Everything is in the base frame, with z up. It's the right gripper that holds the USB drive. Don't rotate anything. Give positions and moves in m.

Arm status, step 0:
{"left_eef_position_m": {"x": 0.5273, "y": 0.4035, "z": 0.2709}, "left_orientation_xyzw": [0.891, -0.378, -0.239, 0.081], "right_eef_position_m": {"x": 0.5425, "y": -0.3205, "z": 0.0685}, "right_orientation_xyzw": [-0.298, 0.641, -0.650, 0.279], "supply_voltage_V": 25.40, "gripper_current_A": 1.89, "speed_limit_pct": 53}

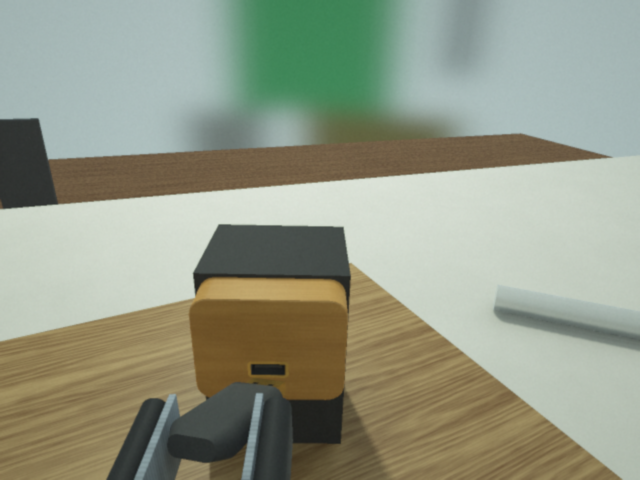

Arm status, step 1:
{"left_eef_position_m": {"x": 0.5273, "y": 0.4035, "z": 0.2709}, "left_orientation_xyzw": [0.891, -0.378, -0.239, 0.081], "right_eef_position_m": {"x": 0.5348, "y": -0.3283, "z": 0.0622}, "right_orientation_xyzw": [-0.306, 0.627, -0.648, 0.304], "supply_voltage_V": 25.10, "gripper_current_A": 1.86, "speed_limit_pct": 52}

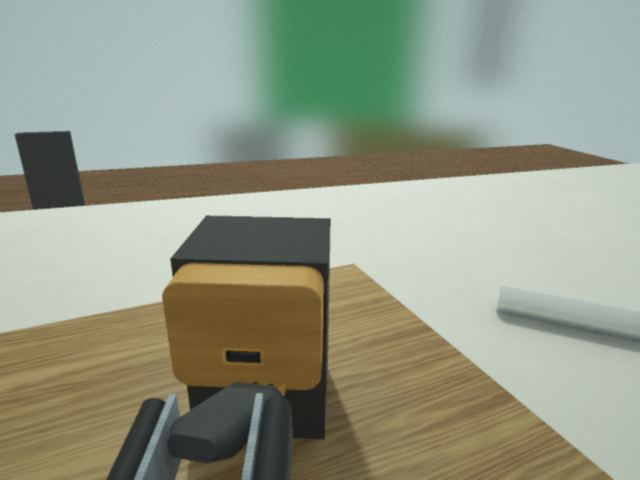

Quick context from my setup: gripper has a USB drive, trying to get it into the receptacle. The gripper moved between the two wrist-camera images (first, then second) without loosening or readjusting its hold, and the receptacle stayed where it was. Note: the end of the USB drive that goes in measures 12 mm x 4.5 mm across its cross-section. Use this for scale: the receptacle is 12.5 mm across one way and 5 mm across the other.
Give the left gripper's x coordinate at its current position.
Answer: 0.5273 m
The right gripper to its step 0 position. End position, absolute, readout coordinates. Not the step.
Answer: {"x": 0.5425, "y": -0.3205, "z": 0.0685}
